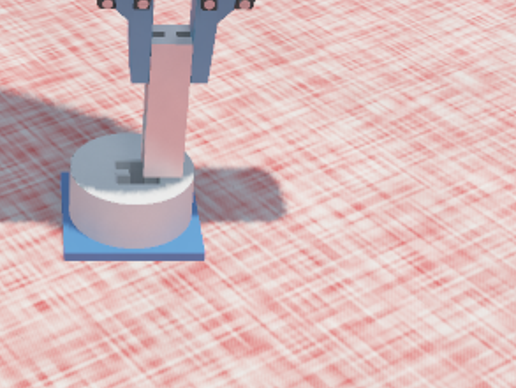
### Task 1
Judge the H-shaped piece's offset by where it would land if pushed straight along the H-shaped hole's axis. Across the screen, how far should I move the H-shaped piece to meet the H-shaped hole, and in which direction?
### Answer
11.1 mm to the left
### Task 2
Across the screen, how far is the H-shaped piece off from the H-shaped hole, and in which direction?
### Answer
11.1 mm to the right
